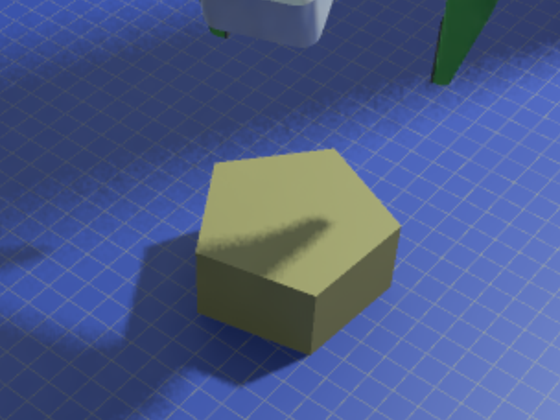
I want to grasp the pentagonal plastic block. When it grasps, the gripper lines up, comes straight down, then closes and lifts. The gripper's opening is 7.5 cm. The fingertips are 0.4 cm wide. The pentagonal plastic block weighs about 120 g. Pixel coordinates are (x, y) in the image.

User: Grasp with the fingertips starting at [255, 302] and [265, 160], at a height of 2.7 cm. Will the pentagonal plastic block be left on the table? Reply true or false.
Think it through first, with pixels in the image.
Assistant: Way in: clear.
The fingers overlap it by 0.8 cm from their tips.
Width at the pads: 6.3 cm
Once gripped, the pads press on it about 20° from head-on.
Weight: about 120 g
Center of mass: [290, 246], 1.2 cm horizontally from the middle of where it's gripped
The pads can hold that.
Answer: false
